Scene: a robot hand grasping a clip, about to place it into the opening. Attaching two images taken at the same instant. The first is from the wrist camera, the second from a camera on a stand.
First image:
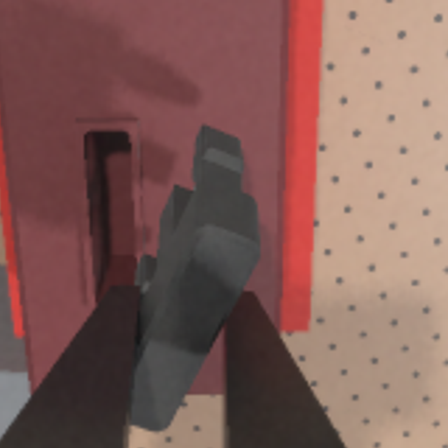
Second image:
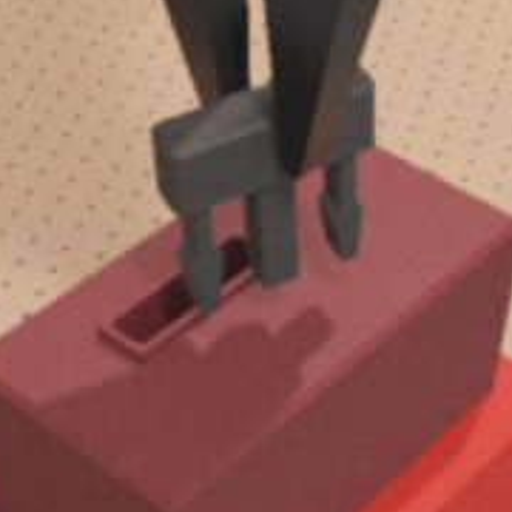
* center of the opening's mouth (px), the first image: [112, 223]
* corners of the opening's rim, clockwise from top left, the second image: [107, 324], [236, 233], [269, 253], [141, 346]
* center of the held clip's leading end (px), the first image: [186, 205]
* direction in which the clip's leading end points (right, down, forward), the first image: [0.02, -0.61, 0.79]
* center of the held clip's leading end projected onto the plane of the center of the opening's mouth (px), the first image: [186, 189]
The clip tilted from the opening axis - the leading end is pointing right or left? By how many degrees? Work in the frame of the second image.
right, 5°
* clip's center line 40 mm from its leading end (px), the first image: [180, 333]
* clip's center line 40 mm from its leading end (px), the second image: [263, 109]
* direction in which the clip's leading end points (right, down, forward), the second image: [0.08, 0.72, 0.69]
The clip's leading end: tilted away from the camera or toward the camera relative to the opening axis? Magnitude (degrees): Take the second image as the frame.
away, 5°
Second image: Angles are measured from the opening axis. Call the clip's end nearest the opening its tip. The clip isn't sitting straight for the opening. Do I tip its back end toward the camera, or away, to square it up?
Away
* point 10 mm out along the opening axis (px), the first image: [108, 244]
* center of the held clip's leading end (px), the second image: [273, 273]
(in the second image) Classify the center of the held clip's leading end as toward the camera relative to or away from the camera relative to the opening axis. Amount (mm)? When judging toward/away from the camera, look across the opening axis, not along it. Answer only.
toward, 4.0 mm
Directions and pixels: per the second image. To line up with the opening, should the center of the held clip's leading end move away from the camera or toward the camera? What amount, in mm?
away, 4.0 mm
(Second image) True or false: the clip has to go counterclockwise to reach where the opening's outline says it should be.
True.
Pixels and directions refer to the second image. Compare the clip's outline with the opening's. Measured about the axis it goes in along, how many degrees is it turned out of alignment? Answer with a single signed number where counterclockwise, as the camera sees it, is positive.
-24 degrees
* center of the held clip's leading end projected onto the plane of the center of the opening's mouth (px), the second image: [271, 306]
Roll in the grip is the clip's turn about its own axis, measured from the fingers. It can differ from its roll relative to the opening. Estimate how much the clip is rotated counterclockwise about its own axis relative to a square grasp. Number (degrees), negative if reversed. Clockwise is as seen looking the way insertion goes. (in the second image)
-20
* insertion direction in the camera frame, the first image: [0.00, -0.50, 0.86]
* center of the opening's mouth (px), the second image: [190, 287]
